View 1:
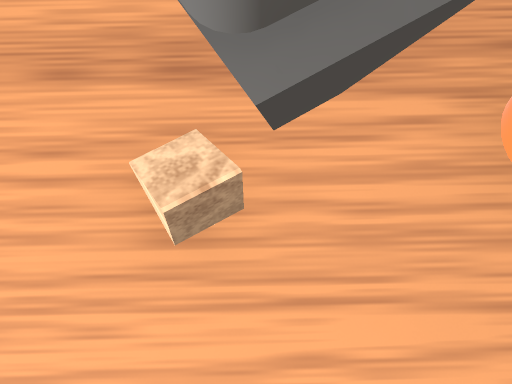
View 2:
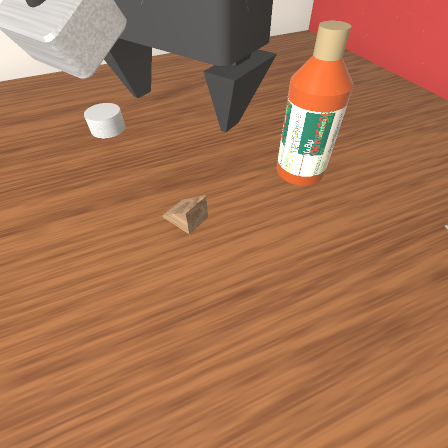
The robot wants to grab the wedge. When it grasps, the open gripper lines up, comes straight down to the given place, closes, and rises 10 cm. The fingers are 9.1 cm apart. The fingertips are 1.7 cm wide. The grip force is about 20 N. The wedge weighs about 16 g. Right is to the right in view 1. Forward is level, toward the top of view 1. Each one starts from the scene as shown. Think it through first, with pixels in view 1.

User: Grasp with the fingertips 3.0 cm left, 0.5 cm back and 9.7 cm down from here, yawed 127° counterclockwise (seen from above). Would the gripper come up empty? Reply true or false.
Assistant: Open fingertips: (75, 275) and (181, 68)
Their height above the table: 3.3 cm
Way in: clear.
Between the pads: nothing. They close 0.8 cm to the side of it.
Answer: true

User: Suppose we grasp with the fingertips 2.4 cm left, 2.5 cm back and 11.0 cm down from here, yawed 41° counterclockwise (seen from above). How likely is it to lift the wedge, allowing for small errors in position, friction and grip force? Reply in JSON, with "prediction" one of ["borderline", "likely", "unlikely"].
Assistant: Open fingertips: (39, 196) and (265, 261)
Their height above the table: 1.9 cm
Way in: clear.
The fingers overlap it by 1.6 cm from their tips.
They meet a corner or a slope.
That's too steep for friction to hold.
Answer: {"prediction": "unlikely"}
